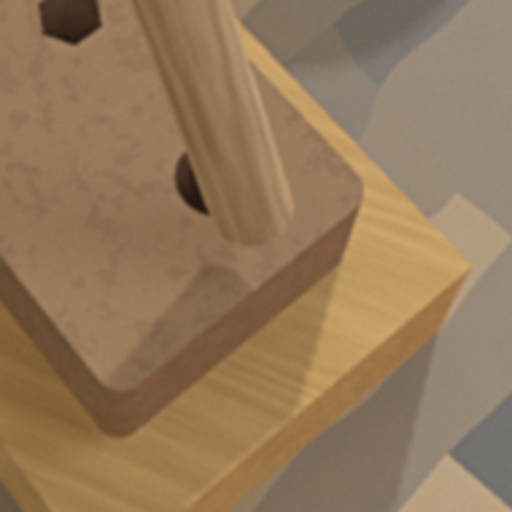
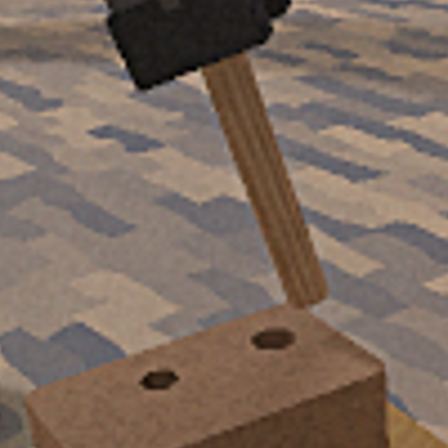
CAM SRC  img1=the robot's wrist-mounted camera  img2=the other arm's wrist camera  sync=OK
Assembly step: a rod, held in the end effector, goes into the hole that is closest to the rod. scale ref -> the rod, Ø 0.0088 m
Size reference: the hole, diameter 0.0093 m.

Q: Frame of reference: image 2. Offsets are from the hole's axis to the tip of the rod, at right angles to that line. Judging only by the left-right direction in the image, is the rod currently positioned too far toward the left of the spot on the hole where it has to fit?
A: No
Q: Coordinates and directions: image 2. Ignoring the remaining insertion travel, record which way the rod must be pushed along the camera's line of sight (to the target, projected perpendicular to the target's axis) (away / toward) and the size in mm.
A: Toward, 1.9 mm
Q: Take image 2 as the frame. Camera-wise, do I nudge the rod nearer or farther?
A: nearer
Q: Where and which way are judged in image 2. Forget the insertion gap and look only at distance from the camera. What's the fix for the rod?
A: Move it toward the camera.
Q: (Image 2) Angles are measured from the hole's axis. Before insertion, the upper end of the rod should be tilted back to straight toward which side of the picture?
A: Right
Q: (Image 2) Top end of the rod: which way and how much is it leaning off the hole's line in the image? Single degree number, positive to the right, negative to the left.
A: -13°
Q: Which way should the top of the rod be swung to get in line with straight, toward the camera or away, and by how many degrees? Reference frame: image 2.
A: Away from the camera, 12°
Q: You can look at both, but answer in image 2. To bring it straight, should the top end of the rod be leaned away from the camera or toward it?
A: Lean it 12 degrees away from the camera.
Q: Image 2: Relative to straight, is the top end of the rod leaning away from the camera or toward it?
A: It leans 12 degrees toward the camera.
